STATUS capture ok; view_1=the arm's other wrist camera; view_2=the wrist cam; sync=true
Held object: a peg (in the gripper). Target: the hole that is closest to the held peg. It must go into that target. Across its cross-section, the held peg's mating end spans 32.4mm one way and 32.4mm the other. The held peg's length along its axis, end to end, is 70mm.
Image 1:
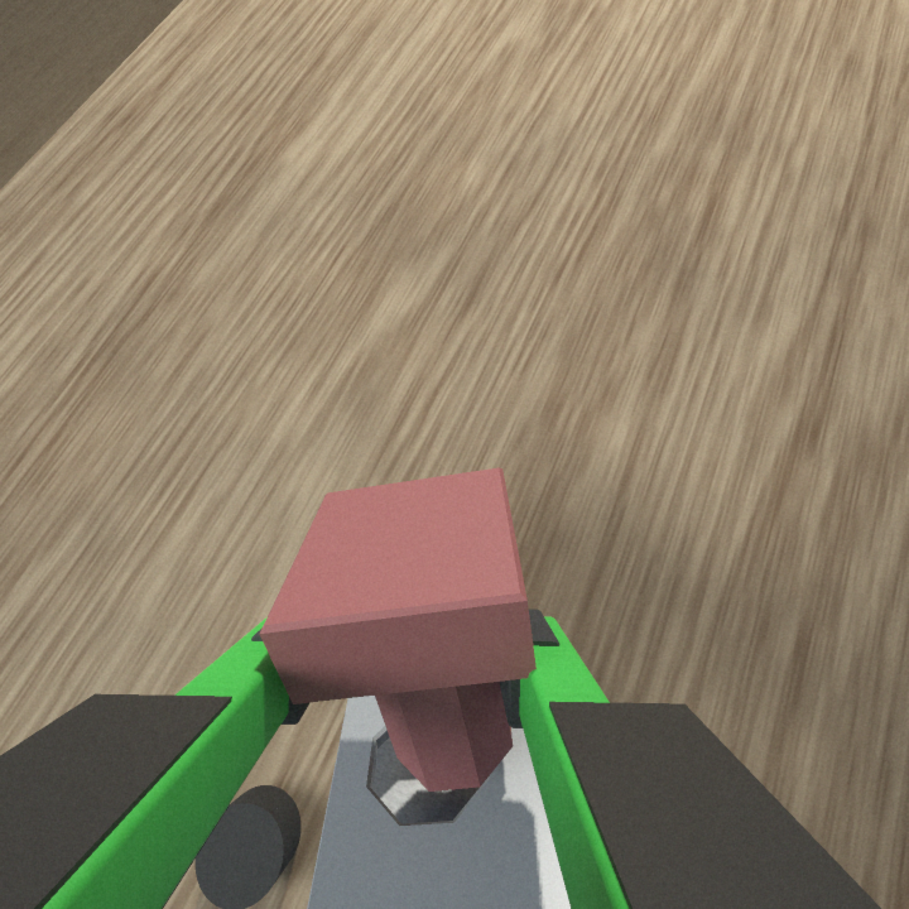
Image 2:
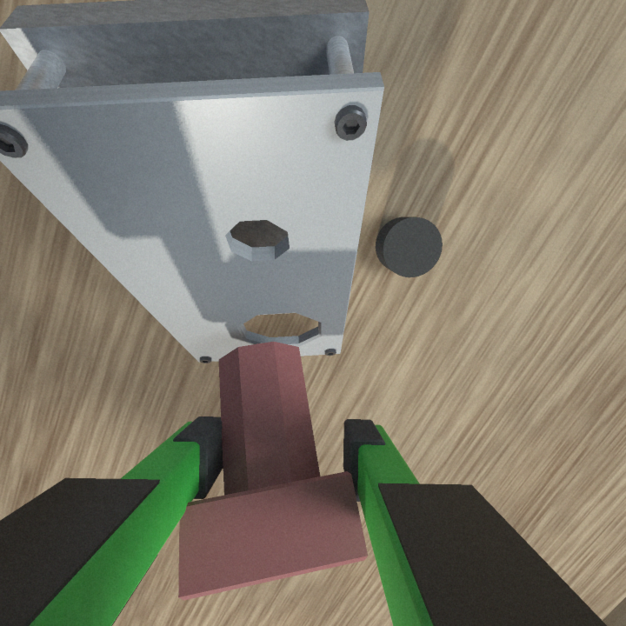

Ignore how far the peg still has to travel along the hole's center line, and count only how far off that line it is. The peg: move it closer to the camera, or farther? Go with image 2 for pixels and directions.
Closer
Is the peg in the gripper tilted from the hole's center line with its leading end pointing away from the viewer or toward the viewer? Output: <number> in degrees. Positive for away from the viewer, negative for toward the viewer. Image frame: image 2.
+1
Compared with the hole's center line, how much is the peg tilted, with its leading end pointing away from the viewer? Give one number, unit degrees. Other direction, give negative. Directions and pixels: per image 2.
+1
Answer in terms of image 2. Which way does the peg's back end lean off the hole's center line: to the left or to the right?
Right
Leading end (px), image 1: (454, 728)
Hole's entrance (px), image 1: (428, 757)
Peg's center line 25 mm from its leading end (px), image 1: (439, 669)
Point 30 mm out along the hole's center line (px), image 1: (419, 689)
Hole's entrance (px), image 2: (281, 332)
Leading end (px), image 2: (261, 358)
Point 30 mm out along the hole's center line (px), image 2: (282, 401)
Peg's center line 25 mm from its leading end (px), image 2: (267, 419)
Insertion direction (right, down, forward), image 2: [-0.06, -0.88, 0.46]
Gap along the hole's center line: 11 mm
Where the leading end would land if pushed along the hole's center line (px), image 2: (261, 334)
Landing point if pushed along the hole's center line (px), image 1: (456, 753)
